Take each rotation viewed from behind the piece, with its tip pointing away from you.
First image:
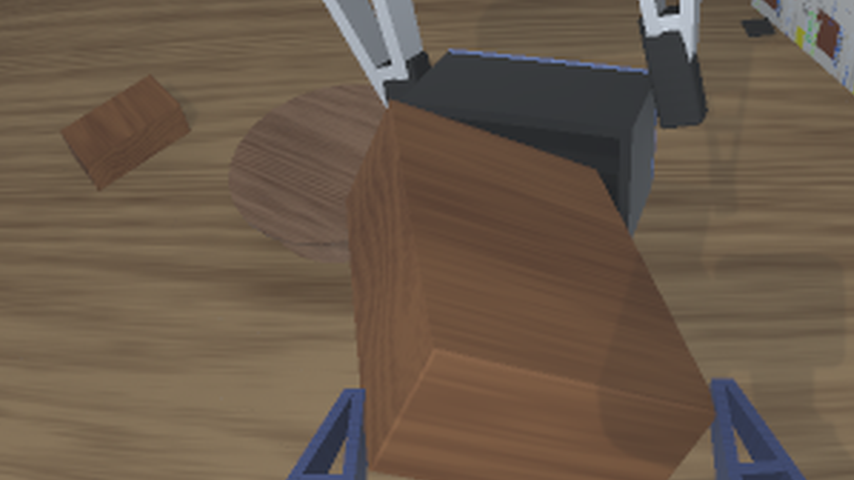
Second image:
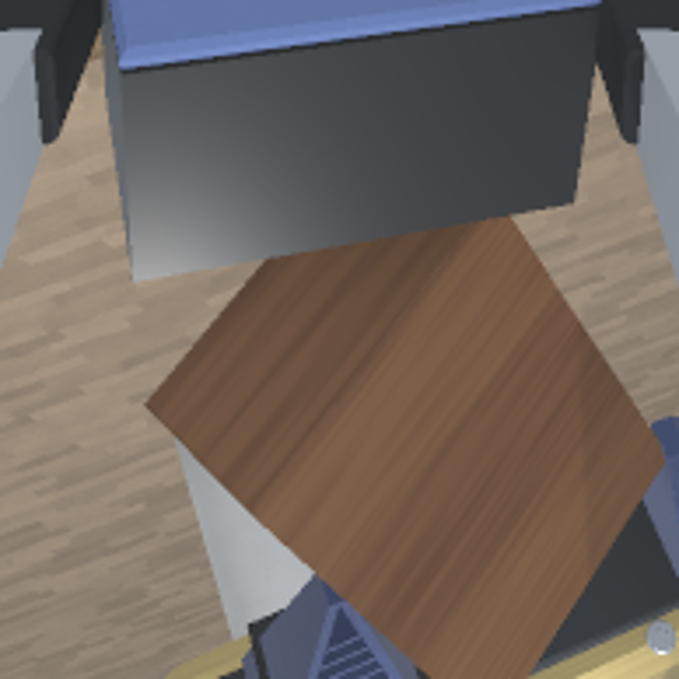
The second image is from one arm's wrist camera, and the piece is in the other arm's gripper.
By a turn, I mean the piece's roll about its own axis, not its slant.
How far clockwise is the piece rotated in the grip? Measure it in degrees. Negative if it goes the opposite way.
28.2
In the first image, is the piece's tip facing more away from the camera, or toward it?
Away
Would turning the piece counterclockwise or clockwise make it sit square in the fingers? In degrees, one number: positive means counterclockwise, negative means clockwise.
28.2
